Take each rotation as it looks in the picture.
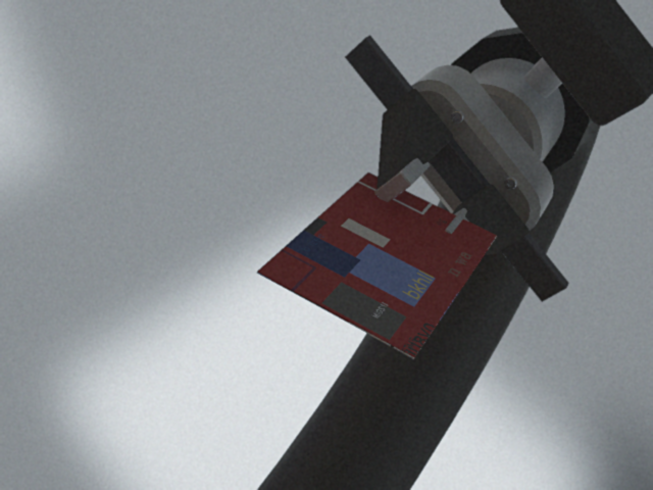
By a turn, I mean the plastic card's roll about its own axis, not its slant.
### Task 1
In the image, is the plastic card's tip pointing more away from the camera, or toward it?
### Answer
Toward
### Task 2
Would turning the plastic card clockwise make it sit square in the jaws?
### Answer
Yes
